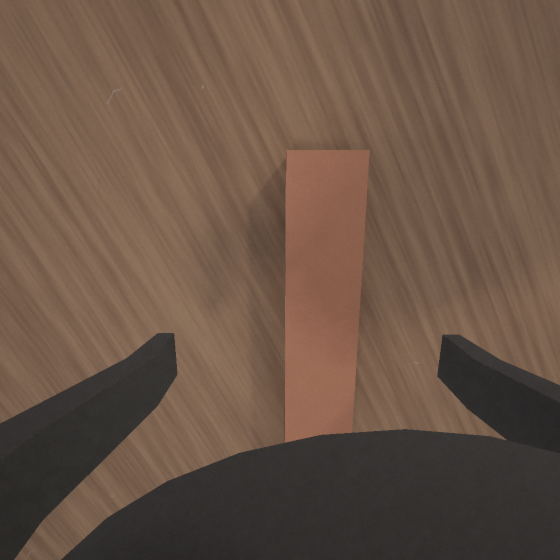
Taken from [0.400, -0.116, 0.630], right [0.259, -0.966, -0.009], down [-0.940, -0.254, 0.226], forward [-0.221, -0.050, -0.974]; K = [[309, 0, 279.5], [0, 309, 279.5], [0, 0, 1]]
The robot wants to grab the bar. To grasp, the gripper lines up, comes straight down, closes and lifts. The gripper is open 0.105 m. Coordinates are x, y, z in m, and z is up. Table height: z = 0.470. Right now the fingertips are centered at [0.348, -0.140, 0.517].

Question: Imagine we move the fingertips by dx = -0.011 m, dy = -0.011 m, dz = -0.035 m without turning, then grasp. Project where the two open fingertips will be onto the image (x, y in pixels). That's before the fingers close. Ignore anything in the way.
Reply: [215, 348] and [418, 349]

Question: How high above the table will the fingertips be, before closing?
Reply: 0.013 m

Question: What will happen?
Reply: It's held firmly, and lifts cleanly.

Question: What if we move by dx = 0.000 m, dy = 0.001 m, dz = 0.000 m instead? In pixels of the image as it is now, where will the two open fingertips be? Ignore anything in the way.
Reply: [173, 354] and [437, 355]
